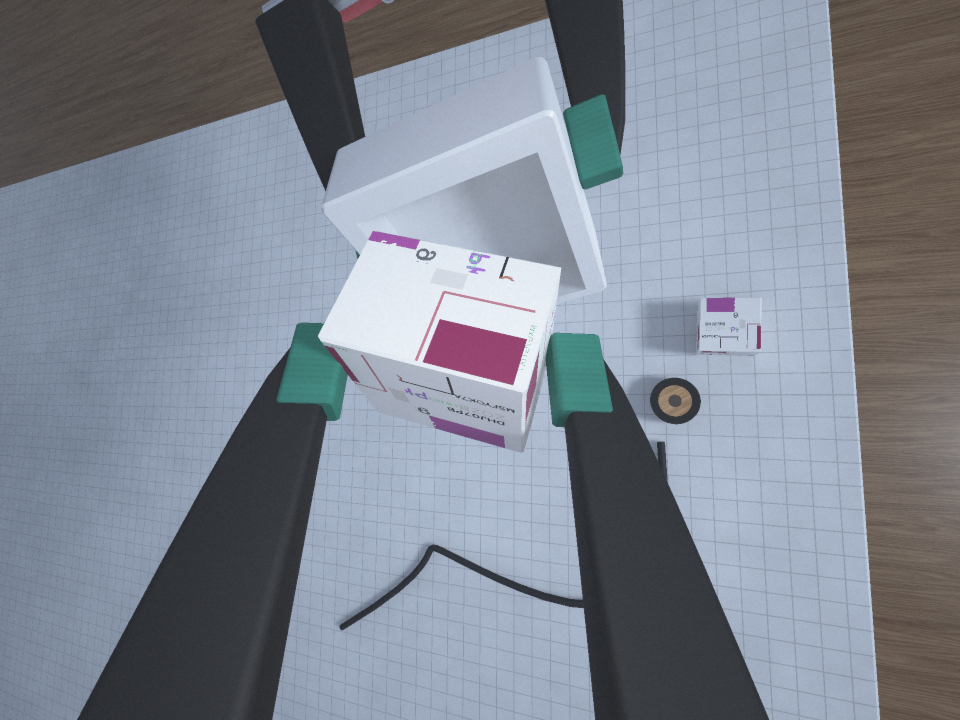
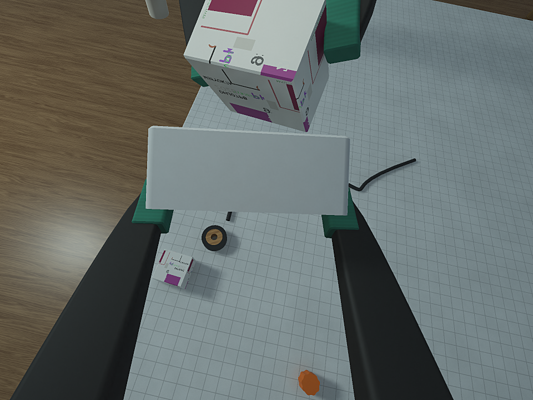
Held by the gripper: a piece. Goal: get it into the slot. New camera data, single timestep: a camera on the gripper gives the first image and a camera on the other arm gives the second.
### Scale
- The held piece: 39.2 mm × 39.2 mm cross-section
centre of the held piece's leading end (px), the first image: (472, 301)
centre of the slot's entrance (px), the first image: (480, 259)
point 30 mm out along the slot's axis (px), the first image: (481, 352)
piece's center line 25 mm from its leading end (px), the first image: (437, 397)
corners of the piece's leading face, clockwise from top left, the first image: (377, 231), (558, 266), (547, 357), (414, 325)
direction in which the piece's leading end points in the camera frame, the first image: [0.30, -0.86, 0.41]
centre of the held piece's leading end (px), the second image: (253, 100)
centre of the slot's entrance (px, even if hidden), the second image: (251, 150)
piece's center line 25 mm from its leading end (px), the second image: (277, 39)
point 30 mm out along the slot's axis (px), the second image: (253, 75)
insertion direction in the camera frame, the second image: [-0.04, 1.00, 0.01]
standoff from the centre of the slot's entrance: 18.4 mm
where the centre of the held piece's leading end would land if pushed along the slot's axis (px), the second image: (251, 148)
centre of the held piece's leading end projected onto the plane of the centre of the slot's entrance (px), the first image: (472, 247)

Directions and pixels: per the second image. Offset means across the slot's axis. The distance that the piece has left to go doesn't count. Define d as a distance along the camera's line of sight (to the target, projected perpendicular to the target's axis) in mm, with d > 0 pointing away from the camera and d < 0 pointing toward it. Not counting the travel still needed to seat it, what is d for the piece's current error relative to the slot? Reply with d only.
-4.6

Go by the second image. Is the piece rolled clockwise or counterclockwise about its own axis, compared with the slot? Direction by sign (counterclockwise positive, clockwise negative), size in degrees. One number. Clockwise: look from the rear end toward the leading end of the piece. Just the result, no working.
-20

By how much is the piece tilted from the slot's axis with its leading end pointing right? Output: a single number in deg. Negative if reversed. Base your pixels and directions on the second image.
-19

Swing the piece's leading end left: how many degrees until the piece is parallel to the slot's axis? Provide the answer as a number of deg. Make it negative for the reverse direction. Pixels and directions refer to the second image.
-19

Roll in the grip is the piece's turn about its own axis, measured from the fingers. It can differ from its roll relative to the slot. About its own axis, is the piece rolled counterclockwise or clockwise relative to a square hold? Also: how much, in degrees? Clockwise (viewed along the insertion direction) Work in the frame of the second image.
counterclockwise, 9 degrees
